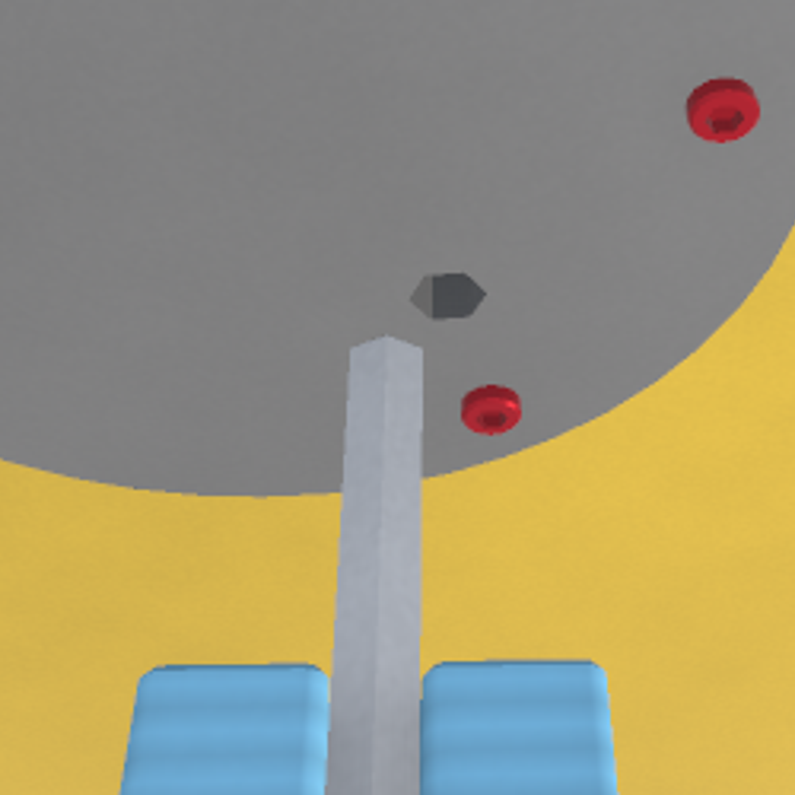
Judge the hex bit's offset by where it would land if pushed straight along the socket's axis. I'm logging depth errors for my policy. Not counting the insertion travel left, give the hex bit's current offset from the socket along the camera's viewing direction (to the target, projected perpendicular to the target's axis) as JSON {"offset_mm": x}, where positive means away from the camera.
{"offset_mm": -12}

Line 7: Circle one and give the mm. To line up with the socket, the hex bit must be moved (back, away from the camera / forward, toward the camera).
Back, away from the camera, 12 mm

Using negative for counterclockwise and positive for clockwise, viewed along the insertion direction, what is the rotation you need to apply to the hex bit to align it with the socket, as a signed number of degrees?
+21.8°

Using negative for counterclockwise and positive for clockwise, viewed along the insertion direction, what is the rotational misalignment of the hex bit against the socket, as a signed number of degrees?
-21.8°

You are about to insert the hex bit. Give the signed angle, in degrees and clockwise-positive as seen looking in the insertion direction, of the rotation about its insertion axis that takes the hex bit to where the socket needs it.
+21.8°

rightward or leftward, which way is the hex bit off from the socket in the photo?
leftward
